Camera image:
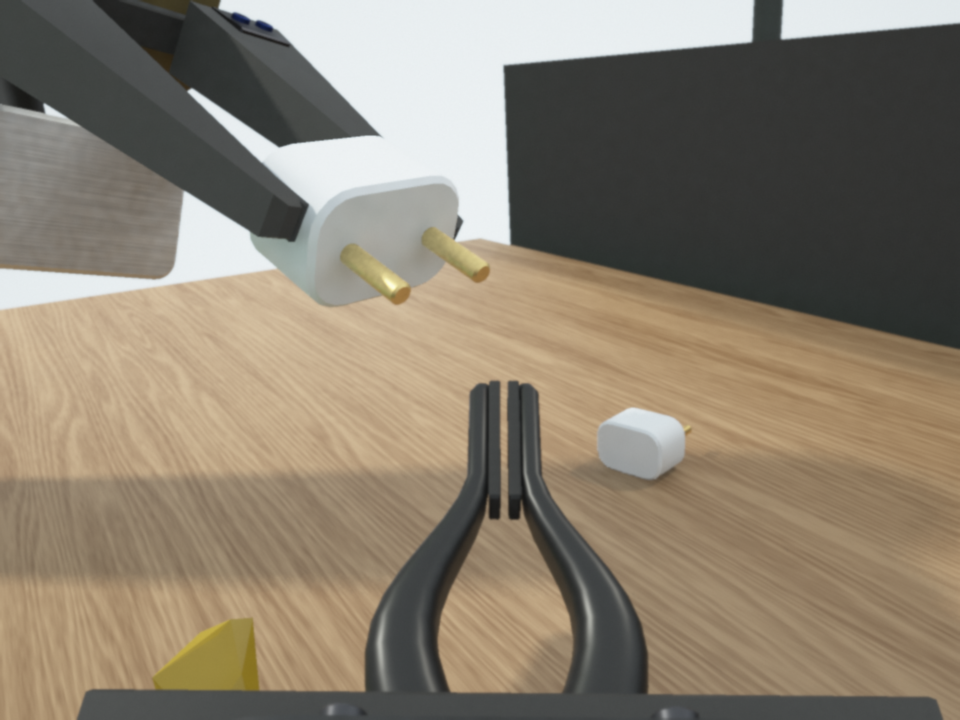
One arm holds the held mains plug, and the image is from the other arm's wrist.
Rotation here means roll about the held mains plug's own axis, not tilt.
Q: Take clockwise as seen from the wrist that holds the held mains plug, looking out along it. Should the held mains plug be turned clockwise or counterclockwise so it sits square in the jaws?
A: Counterclockwise
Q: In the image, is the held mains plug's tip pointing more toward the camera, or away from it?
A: Toward
